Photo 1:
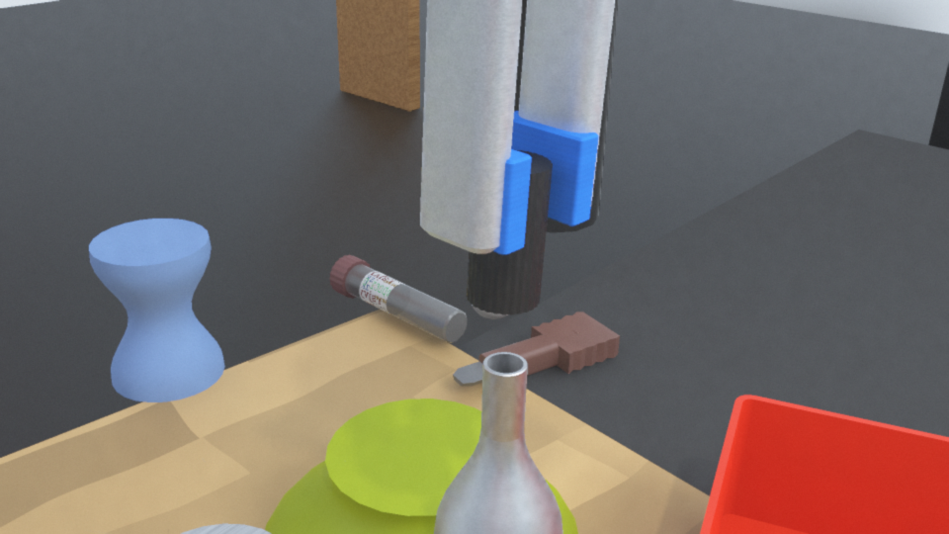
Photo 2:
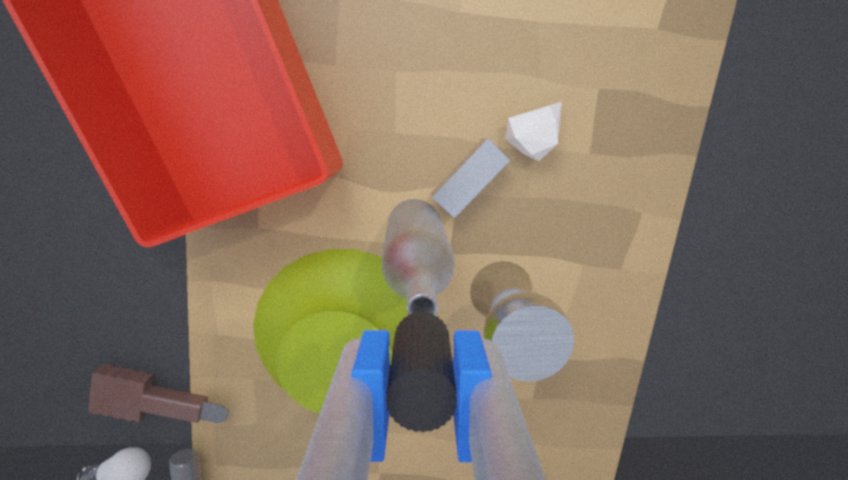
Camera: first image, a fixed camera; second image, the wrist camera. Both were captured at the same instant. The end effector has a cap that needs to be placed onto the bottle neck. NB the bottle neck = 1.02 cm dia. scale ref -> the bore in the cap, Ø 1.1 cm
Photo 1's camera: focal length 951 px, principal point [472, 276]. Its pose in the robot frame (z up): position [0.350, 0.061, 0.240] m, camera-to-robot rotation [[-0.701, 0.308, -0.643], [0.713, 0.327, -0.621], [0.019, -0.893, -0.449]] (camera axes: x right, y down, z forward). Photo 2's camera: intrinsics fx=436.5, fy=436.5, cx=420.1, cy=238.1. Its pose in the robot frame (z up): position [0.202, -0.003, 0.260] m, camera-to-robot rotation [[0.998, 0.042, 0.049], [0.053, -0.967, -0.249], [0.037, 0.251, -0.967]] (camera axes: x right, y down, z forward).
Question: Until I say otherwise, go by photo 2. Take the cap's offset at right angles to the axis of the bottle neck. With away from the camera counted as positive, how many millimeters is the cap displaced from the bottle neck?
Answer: 2.0 mm
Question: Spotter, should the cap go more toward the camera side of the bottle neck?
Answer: Yes
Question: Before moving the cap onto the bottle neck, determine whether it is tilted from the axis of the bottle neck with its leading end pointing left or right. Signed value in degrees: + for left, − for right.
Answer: -2.2
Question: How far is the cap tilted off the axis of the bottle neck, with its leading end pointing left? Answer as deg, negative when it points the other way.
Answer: -2.2
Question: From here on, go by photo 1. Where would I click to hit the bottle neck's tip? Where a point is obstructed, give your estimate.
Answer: [505, 363]
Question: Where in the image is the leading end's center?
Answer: [503, 297]
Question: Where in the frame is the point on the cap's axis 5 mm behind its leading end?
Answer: [504, 277]
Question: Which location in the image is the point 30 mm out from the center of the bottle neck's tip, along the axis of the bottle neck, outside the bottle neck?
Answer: [510, 244]
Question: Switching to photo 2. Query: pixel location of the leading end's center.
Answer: [421, 337]
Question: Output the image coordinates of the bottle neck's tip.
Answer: [422, 308]
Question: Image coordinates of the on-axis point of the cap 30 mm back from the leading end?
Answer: [421, 396]
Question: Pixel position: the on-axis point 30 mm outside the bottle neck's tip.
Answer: [427, 354]
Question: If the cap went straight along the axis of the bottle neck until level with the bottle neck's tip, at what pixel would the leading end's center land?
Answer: [419, 314]
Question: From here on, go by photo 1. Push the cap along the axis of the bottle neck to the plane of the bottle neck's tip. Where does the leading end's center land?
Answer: [500, 358]
